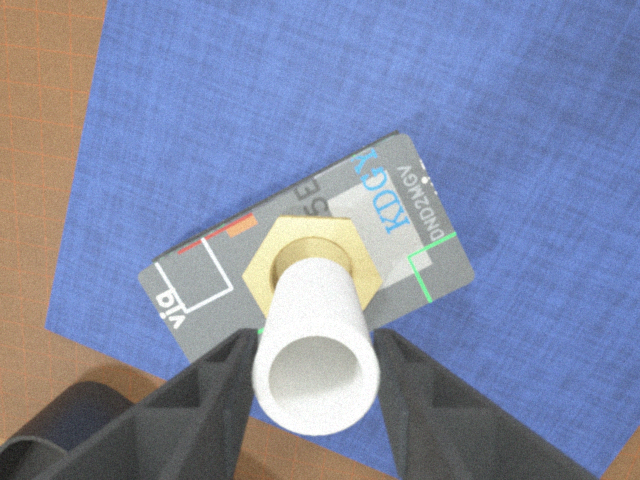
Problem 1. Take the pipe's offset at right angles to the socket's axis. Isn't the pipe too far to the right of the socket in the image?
Yes

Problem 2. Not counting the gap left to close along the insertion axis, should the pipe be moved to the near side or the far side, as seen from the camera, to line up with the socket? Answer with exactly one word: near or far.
far

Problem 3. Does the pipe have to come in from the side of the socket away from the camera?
No
